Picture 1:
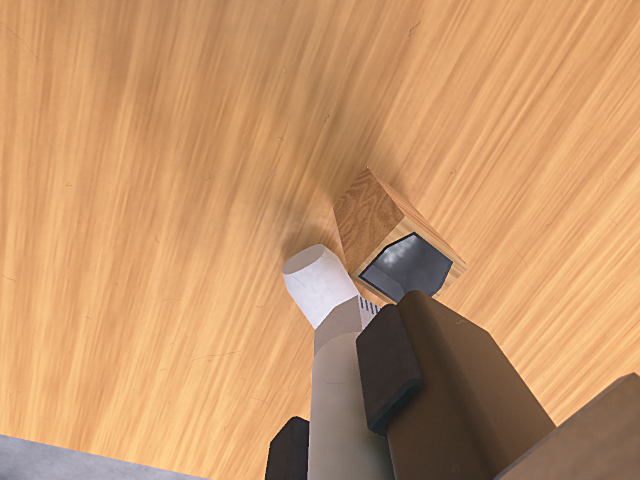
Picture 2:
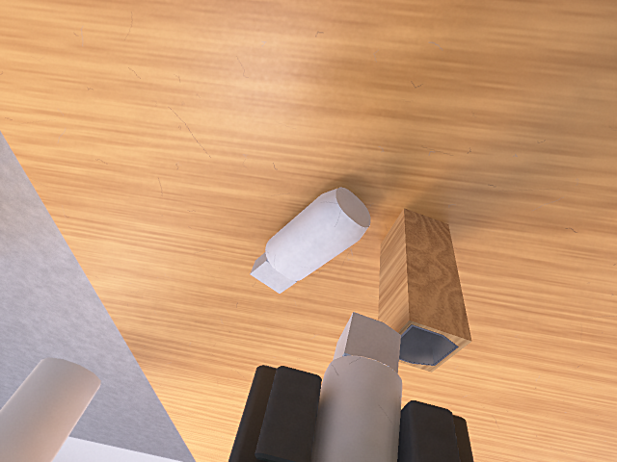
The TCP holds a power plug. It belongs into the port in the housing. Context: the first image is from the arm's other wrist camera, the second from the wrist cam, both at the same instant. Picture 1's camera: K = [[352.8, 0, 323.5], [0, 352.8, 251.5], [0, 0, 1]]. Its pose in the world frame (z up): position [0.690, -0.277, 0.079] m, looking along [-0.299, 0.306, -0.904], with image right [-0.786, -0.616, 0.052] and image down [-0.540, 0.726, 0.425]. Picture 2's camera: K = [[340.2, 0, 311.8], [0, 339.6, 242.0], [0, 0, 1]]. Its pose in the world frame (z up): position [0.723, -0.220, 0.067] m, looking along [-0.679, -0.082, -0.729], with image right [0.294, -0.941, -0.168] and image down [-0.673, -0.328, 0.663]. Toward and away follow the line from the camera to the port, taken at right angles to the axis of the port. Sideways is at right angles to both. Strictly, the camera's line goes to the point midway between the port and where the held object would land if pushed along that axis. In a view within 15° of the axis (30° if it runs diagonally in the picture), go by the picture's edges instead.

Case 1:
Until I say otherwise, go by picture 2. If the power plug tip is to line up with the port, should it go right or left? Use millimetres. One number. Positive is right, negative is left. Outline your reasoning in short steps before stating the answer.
Tip at (368, 335), port at (421, 348)
Gap along the axis ≈ 2.2 mm
Pushed straight in, it lands at (369, 328)
Its miss has a component of 51.9 px left
Scale that way ≈ 4.0 px/mm
Offset = 51.9 / 4.0 = 13.0 mm
Answer: 13.0

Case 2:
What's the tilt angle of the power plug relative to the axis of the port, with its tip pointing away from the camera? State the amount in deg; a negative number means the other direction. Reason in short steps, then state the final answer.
Tip at (368, 335)
20 mm back along its center line: (355, 416)
If it were straight, that would be at (364, 419)
The difference has a component of 1.5 px closer to the camera
At about 2.04 px/mm, that's 1.5 / 2.04 = 0.7 mm
Its tail end leans asin(0.7 / 20) = 2° that way, so its tip points farther from the camera
Answer: 2

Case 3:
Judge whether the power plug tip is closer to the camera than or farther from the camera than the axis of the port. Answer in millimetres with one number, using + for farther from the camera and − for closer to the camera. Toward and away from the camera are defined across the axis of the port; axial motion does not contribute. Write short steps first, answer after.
Picture 2: tip at (368, 335), port at (421, 348)
Picture 1: tip at (359, 324), port at (409, 272)
Let g be the gap along the axis, d the offset away from picture 2's camera, and s the offset to the right in picture 2
s ≈ -13.0 mm
In picture 2 it looks -2.8 mm out along the axis: 0.85 g + 0.52 d + 0.04 s = -2.8
In picture 1 it looks -14.5 mm across the axis (right is positive): 0.74 d + 0.67 s = -14.5
Solving: g = 2.1 mm, d = -7.8 mm
Answer: -7.8

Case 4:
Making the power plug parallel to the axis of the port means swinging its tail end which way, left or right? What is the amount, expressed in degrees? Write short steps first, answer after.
Tip at (368, 335)
20 mm back along its center line: (355, 416)
If it were straight, that would be at (364, 419)
The difference has a component of 8.7 px left
At about 4.88 px/mm, that's 8.7 / 4.88 = 1.8 mm
Its tail end leans asin(1.8 / 20) = 5° that way, so its tip points right
Answer: Right, 5°

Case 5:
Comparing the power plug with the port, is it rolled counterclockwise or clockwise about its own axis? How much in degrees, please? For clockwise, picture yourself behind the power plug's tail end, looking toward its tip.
Counterclockwise, 5°
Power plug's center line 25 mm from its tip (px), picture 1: (373, 437)
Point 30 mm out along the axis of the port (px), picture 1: (472, 383)
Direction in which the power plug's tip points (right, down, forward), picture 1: [0.00, -0.50, 0.87]
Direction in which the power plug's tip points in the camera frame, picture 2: [0.26, -0.63, 0.73]
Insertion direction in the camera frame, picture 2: [0.17, -0.66, 0.73]
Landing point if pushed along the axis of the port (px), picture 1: (358, 318)

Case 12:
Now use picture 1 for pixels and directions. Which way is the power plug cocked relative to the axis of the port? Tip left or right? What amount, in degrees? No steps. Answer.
Right, 5°
